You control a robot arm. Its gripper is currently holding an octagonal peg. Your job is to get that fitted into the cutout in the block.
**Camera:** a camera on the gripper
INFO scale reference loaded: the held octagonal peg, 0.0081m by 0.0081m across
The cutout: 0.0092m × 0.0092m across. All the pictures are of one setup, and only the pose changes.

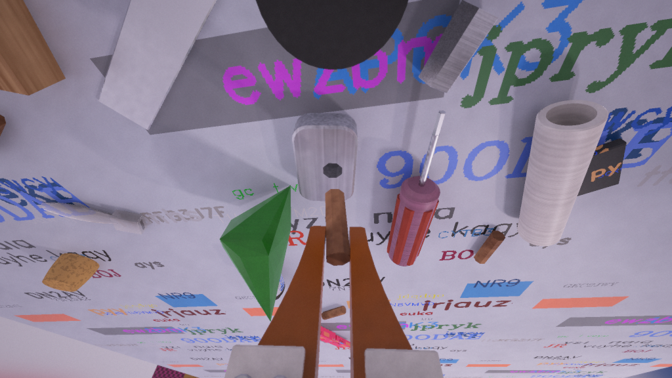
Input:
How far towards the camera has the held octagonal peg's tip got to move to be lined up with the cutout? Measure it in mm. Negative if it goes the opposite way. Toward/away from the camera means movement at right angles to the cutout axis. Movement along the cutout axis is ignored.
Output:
0
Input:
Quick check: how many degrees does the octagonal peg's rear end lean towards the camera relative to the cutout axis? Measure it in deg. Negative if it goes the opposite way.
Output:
3
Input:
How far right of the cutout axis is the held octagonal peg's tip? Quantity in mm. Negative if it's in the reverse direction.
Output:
1
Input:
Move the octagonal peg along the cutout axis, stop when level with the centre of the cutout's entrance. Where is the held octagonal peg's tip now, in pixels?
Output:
(335, 171)
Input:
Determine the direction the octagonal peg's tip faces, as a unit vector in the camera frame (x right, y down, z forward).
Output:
[-0.05, -0.66, 0.75]

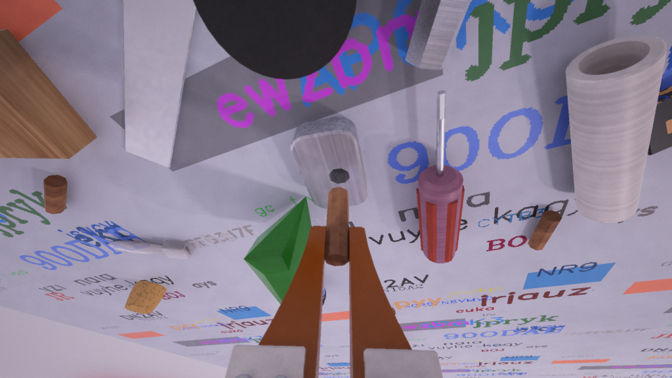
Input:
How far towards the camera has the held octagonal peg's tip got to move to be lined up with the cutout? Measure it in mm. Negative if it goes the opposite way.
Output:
0
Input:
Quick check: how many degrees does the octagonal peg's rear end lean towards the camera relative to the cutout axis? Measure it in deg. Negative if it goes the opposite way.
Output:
0
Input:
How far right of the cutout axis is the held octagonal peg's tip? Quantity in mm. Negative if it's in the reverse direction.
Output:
0
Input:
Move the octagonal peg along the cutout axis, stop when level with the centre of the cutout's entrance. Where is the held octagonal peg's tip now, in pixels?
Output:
(339, 175)
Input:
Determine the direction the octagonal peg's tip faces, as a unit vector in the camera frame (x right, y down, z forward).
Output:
[0.02, -0.71, 0.71]

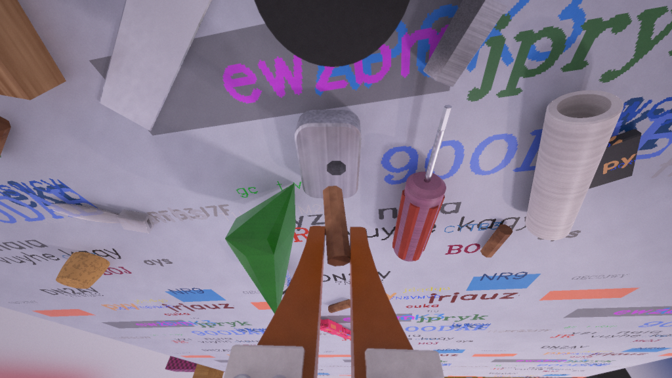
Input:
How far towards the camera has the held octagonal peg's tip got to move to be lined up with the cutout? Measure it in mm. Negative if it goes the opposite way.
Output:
-1
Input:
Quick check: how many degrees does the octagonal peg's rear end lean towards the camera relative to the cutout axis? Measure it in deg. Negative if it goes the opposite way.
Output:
-2
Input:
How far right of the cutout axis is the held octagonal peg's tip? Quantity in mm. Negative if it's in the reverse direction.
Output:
-1
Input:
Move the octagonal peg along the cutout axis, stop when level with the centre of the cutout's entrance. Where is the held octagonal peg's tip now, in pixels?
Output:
(333, 167)
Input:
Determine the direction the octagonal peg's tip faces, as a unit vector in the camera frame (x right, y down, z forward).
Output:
[-0.08, -0.74, 0.66]

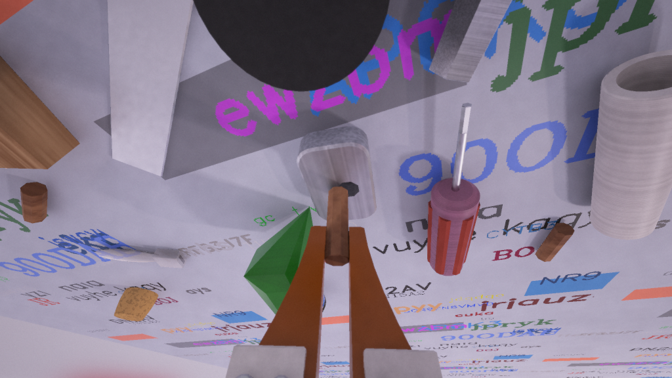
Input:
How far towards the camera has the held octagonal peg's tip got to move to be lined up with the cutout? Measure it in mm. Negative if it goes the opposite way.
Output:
1
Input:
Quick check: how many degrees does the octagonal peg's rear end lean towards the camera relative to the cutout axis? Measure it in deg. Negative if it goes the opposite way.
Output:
0
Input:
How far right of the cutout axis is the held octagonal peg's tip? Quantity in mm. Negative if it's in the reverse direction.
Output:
-4
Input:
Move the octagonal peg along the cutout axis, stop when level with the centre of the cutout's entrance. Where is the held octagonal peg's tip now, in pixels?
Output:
(338, 190)
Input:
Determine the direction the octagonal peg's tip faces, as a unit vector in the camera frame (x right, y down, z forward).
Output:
[0.02, -0.73, 0.69]

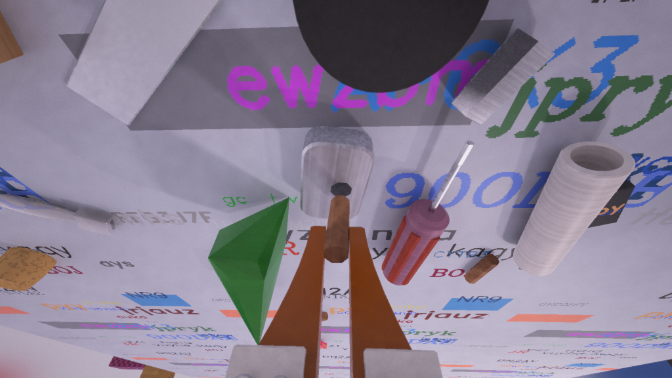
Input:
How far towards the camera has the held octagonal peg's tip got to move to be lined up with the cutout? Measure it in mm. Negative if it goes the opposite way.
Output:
5
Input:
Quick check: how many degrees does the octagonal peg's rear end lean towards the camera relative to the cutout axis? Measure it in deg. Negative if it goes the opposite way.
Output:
17
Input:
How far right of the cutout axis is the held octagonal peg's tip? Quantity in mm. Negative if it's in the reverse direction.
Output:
0
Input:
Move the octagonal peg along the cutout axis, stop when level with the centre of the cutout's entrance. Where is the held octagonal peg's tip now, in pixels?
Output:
(340, 197)
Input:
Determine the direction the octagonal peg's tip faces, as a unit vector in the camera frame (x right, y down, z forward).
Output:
[0.06, -0.50, 0.87]

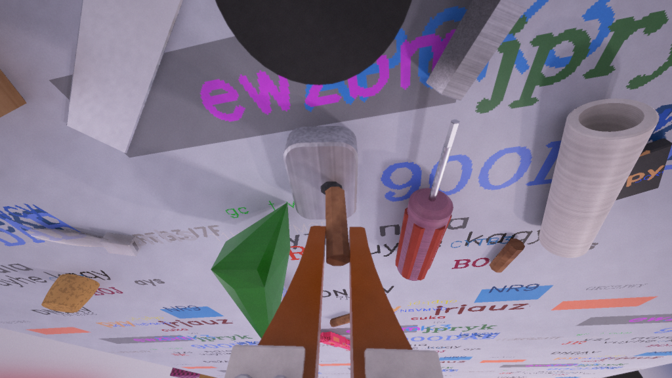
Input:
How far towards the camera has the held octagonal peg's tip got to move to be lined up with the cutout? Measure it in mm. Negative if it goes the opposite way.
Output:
1
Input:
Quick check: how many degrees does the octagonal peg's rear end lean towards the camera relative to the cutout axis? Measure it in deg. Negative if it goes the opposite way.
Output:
0
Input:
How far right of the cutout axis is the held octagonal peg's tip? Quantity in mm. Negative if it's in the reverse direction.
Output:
1
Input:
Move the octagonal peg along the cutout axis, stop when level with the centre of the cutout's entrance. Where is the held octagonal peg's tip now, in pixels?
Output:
(334, 190)
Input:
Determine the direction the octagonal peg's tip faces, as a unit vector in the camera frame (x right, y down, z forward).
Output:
[-0.04, -0.72, 0.69]

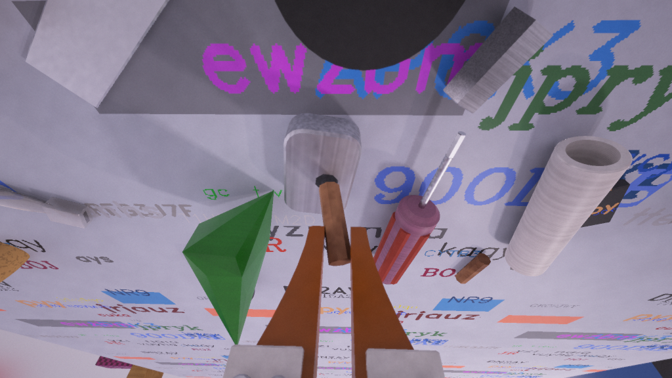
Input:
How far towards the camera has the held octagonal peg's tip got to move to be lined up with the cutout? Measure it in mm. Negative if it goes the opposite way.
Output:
1
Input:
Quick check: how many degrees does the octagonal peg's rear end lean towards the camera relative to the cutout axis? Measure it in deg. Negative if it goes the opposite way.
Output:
-12
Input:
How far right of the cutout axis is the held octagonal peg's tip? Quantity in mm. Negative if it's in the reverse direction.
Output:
1
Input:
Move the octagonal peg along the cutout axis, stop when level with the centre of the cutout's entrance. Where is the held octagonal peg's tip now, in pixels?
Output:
(328, 184)
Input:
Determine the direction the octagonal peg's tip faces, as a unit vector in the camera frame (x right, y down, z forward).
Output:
[-0.15, -0.85, 0.51]

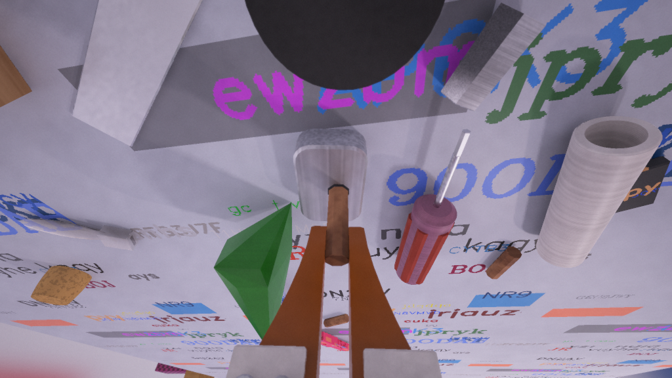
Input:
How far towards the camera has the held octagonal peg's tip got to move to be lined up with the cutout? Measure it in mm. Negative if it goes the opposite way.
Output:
0
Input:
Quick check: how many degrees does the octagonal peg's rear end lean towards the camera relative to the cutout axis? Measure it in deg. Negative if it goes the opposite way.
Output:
0
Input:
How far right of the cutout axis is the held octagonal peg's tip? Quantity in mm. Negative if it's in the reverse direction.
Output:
0
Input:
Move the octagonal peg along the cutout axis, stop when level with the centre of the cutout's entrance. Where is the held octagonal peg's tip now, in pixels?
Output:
(338, 191)
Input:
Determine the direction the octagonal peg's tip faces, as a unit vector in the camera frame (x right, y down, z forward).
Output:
[0.02, -0.73, 0.69]
